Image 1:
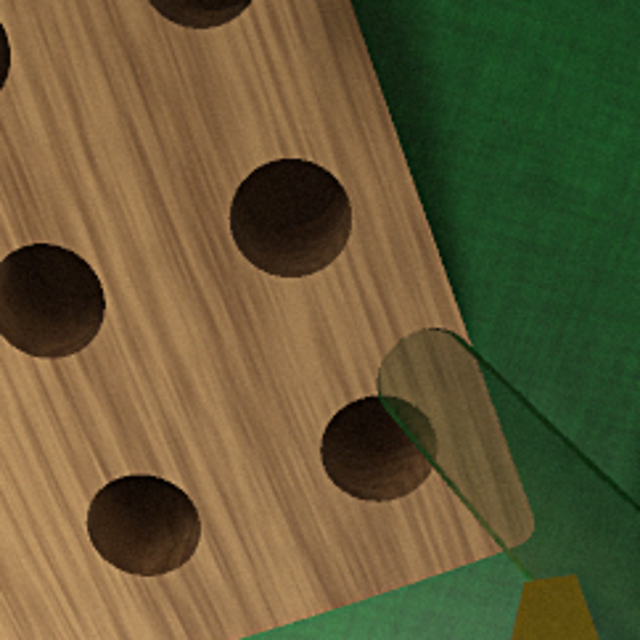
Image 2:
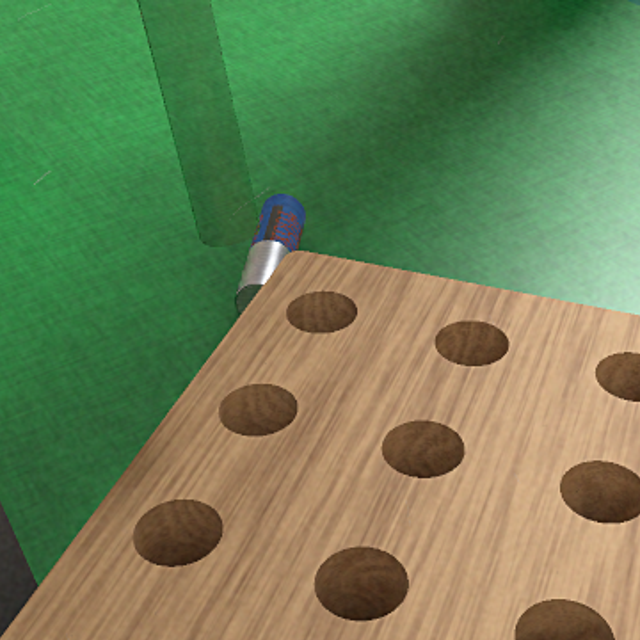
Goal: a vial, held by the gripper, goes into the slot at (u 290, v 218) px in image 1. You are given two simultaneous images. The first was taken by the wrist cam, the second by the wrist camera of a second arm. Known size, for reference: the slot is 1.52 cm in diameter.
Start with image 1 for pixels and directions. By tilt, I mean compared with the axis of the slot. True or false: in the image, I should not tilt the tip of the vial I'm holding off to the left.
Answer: True
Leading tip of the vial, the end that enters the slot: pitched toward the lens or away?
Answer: Toward the lens
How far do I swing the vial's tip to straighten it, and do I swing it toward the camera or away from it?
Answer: 8°, away from the camera
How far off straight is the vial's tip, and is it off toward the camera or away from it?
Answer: 8°, toward the camera
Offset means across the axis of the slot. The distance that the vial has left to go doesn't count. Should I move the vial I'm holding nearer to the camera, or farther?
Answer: I should move it nearer.
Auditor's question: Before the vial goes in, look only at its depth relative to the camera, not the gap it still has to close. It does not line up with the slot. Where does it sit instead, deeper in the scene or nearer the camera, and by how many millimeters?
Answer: Deeper in the scene, 13.4 mm
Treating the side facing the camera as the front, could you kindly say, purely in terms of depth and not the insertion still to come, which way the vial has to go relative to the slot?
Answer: Toward the front
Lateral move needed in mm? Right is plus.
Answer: -11.6 mm
